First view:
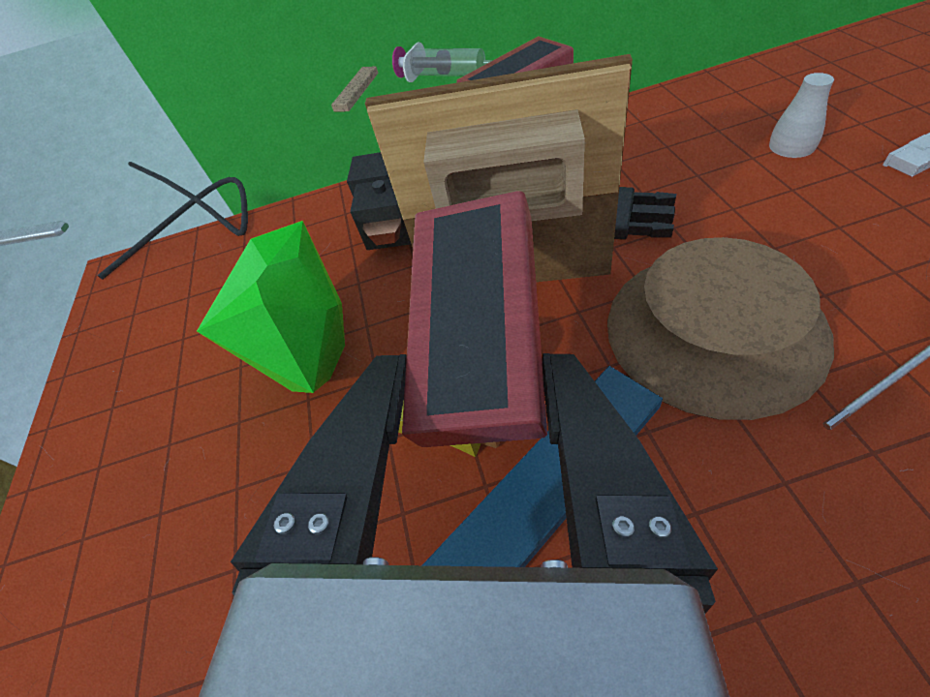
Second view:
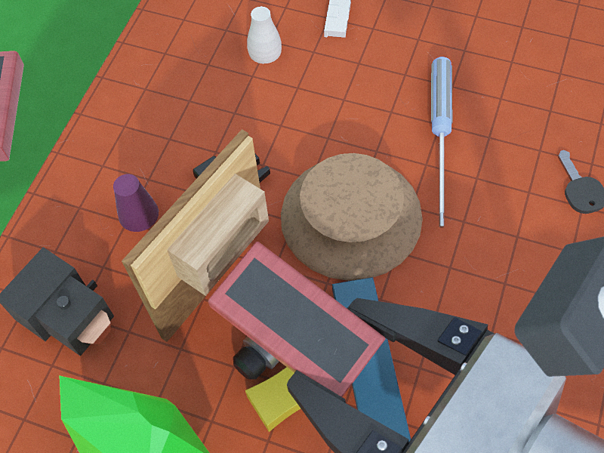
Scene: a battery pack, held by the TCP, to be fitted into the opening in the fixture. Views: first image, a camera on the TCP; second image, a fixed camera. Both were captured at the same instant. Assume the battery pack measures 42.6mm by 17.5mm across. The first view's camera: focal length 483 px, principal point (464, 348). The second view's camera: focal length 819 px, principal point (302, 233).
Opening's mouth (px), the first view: (506, 189)
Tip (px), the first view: (473, 216)
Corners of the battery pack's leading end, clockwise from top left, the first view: (415, 213), (522, 189), (530, 219), (430, 239)
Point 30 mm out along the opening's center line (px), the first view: (509, 241)
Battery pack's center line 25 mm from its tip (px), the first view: (473, 270)
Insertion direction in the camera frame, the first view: [0.02, -0.80, 0.60]
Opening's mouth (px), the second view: (234, 244)
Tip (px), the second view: (233, 273)
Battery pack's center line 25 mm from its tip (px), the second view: (269, 301)
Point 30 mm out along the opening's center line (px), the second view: (278, 272)
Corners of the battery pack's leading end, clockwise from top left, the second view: (256, 240), (257, 248), (210, 306), (207, 300)
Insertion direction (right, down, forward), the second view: [-0.81, -0.50, 0.31]
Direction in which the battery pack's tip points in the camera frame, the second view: [-0.79, -0.59, 0.15]
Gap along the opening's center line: 0.009 m
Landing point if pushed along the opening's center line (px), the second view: (220, 265)
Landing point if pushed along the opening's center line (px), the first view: (473, 201)
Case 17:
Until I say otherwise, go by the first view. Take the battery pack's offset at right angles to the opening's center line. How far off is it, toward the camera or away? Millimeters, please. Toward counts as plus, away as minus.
-5 mm
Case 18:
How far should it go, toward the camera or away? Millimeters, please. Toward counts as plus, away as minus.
+5 mm
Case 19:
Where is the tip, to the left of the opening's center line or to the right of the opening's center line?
Left
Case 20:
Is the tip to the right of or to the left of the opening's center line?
Left
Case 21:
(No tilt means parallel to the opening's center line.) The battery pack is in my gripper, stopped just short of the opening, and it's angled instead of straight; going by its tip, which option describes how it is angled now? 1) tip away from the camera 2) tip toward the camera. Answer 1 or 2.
2
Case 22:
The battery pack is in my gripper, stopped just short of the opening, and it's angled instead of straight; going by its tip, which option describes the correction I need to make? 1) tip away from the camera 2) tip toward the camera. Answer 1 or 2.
1
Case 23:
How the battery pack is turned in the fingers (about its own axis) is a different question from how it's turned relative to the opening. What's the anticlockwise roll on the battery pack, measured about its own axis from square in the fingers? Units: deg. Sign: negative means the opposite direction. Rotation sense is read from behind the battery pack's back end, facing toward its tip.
+14
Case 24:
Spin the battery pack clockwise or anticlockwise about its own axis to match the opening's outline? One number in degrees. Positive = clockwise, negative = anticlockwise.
+7
